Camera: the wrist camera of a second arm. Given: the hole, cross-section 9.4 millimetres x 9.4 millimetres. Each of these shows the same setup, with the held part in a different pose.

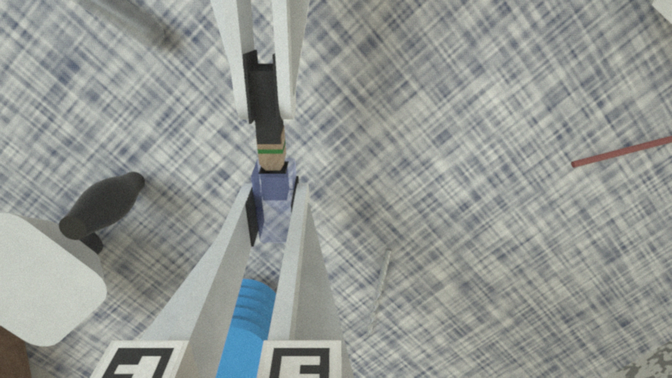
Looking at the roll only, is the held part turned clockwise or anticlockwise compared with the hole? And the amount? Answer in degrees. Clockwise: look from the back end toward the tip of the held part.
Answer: 0 degrees
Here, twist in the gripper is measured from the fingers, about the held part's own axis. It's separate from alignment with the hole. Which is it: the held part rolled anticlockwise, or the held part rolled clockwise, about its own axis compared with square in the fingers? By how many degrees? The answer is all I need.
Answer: 0 degrees
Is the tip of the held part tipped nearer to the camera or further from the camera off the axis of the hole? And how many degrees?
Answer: 0 degrees
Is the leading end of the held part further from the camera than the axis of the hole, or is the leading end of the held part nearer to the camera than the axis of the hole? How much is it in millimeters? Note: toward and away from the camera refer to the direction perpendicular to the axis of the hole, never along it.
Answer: 0.0 mm
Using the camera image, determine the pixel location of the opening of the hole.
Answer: (273, 167)

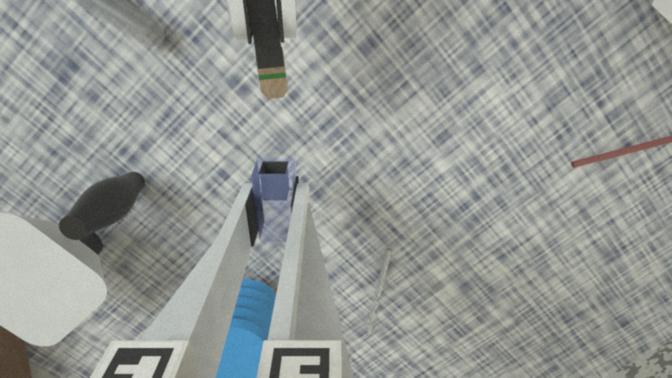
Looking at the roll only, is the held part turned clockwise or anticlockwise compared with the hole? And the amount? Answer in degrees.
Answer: anticlockwise, 9 degrees
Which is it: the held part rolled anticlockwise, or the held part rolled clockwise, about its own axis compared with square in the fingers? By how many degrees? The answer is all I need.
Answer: 0 degrees
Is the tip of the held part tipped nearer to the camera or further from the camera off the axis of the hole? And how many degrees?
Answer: further, 8 degrees
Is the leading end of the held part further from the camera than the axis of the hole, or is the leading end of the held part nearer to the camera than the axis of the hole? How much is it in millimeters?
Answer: further, 3.8 mm
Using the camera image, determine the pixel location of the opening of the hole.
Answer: (273, 167)
